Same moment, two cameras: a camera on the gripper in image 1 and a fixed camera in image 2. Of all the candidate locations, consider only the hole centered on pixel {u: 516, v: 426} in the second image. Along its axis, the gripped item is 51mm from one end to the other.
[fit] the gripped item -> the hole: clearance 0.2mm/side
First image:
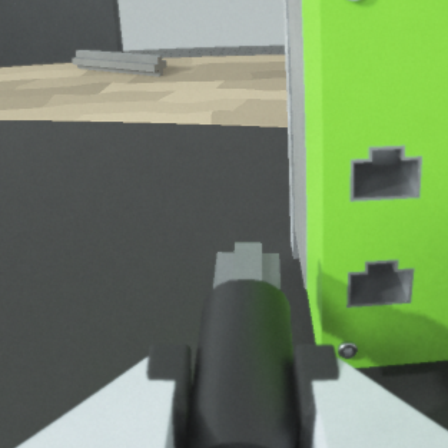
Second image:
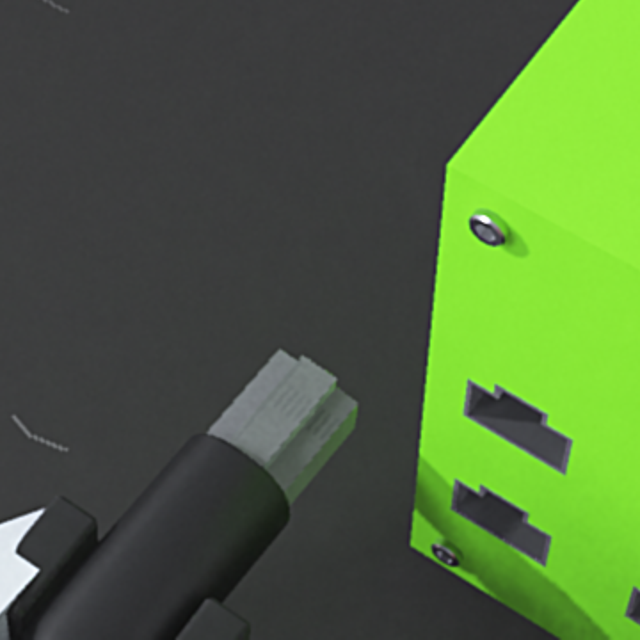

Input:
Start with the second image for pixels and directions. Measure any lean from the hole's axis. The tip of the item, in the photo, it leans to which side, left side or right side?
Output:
right
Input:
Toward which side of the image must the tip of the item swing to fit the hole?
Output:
Left
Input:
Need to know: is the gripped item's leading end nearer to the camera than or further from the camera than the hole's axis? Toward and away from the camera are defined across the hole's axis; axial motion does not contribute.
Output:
Further
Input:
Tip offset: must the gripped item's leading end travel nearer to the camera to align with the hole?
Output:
Yes
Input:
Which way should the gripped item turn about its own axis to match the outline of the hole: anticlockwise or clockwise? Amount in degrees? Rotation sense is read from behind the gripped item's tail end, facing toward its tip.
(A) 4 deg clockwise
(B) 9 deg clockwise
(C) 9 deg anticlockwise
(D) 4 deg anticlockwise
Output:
D
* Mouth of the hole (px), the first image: (386, 178)
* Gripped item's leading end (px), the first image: (247, 267)
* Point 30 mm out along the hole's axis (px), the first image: (428, 263)
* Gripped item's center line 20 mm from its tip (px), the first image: (245, 330)
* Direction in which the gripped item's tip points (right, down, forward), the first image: [0.06, -0.42, 0.90]
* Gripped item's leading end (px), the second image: (318, 387)
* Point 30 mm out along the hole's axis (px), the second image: (364, 637)
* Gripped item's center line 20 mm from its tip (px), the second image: (215, 508)
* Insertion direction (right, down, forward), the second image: [0.58, -0.68, 0.45]
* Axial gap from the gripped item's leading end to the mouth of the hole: 0.4 mm
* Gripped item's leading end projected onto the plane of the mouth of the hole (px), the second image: (320, 385)
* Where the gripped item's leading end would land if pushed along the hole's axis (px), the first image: (247, 266)
